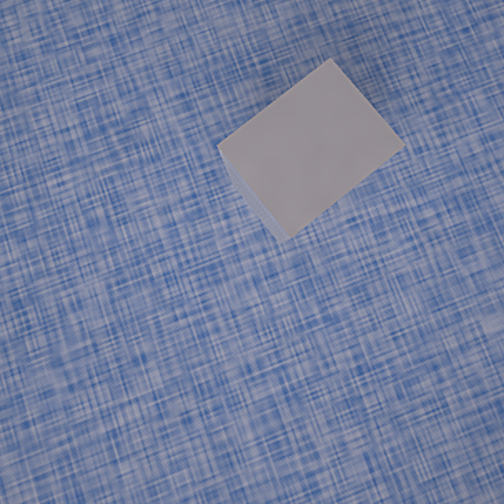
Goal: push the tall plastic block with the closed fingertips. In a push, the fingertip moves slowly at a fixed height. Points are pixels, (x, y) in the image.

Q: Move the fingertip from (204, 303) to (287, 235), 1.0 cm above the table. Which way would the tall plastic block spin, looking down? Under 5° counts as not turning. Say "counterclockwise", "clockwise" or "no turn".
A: counterclockwise

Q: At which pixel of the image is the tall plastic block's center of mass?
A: (300, 169)

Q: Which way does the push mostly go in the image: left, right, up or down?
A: right
